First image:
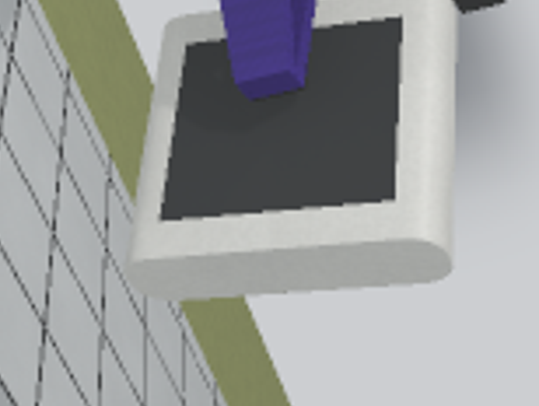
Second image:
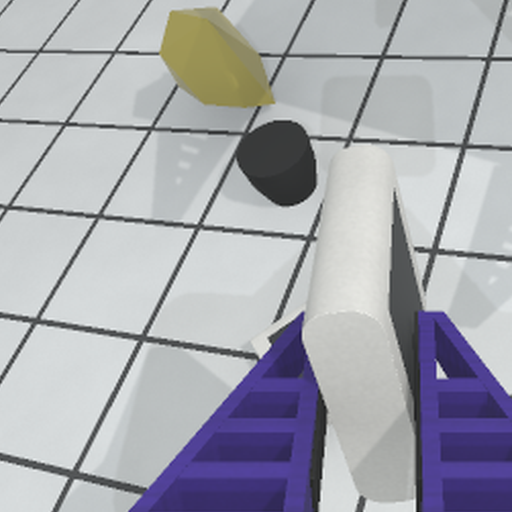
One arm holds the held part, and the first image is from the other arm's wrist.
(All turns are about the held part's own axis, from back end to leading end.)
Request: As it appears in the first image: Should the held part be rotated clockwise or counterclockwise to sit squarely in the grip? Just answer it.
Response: counterclockwise

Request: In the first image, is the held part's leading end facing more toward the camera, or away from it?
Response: toward
